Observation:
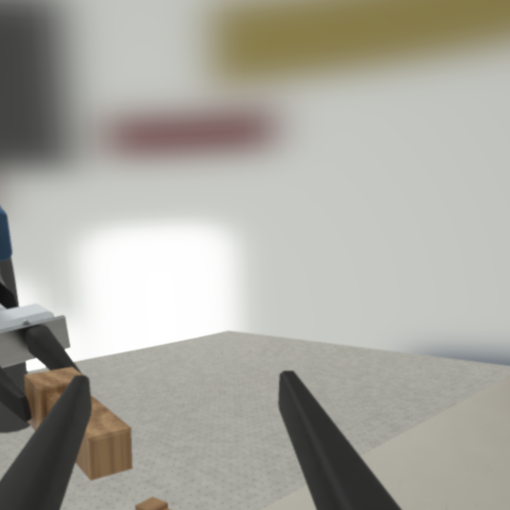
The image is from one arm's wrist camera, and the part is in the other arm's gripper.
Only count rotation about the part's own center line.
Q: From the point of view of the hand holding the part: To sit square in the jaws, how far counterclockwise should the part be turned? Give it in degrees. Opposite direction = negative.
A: -7
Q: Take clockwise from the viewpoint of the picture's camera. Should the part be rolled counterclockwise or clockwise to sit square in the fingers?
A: Counterclockwise
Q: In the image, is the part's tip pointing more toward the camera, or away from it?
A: Toward
